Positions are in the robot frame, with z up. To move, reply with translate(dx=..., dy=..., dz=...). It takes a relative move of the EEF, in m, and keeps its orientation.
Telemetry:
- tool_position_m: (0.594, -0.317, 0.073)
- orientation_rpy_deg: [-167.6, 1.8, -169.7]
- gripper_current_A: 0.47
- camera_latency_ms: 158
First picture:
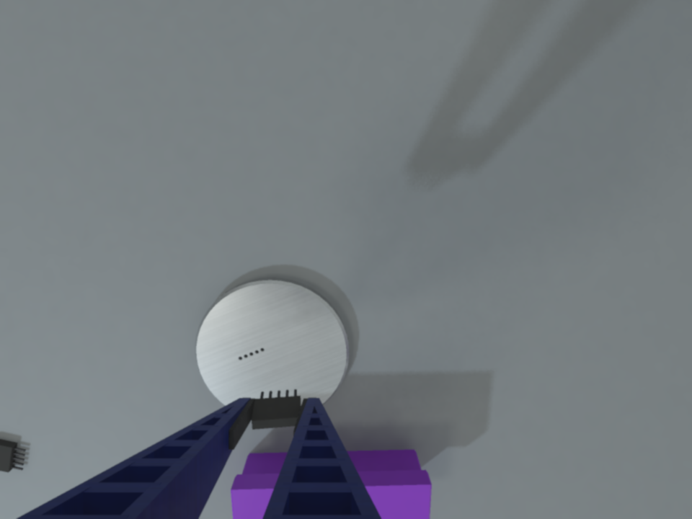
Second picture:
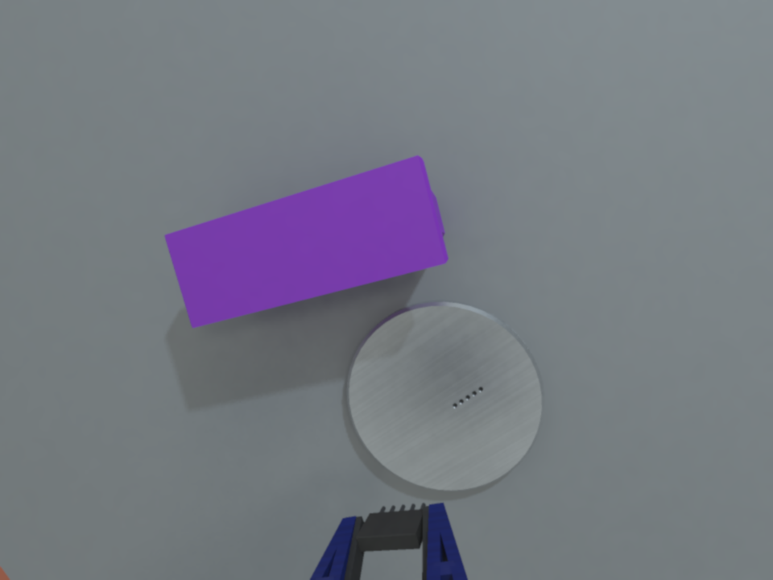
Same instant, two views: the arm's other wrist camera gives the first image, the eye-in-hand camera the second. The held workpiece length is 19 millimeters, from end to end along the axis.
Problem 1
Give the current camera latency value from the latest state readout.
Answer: 158 ms
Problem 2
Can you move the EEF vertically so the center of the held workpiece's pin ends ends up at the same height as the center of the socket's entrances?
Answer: translate(dx=0.000, dy=0.000, dz=-0.057)
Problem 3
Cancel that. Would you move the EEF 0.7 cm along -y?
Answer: translate(dx=0.000, dy=-0.007, dz=0.000)
